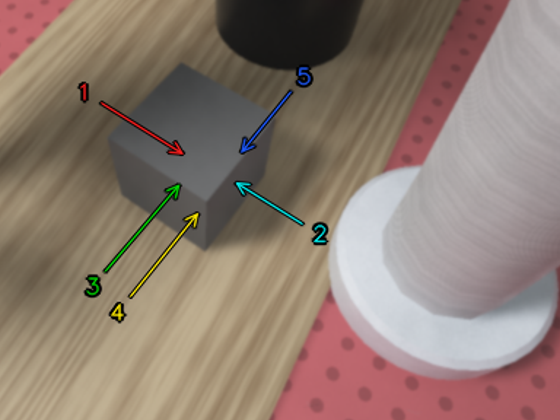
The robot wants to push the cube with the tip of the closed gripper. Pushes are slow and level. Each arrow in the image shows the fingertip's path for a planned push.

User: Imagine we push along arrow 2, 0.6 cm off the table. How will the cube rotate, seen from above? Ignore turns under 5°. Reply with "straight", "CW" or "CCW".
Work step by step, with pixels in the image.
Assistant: The push goes from (302, 223) to (236, 183).
In the image, it goes mostly left.
The center of mass is at (193, 158). Projected to the push's height, it's at (193, 178).
The push's line passes above the center of mass.
Pushing left, above the center of mass, turns it counterclockwise.
Answer: CCW
